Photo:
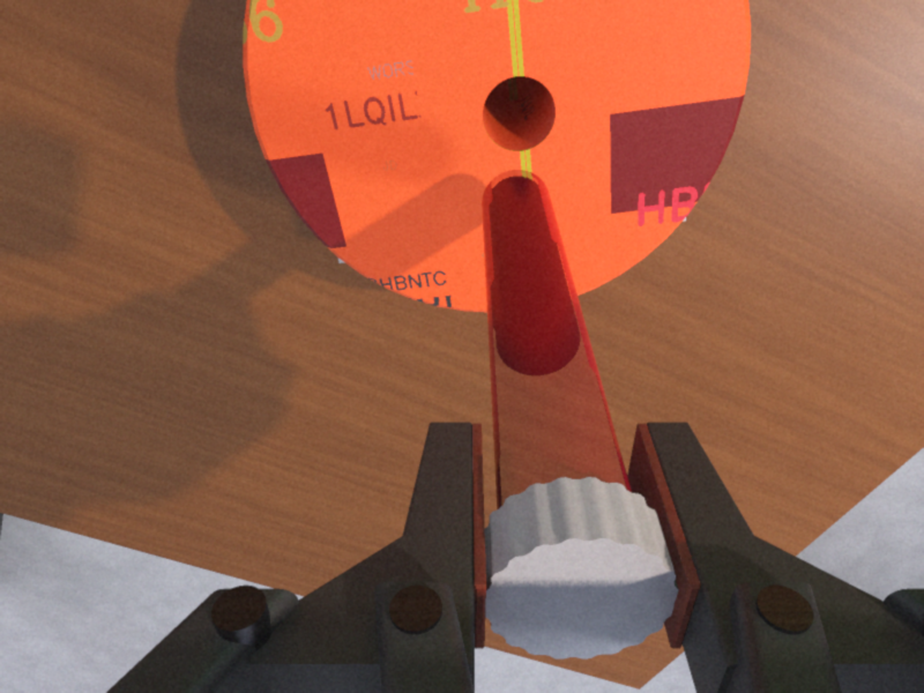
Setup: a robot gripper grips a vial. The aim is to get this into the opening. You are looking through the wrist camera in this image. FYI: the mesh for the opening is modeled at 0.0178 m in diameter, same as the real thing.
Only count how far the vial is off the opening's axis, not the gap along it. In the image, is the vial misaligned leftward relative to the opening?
Yes
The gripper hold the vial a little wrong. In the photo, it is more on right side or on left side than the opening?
Left side
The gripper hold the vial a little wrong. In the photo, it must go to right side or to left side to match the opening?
Right side
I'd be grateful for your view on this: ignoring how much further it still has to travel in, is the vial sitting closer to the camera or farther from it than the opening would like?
farther
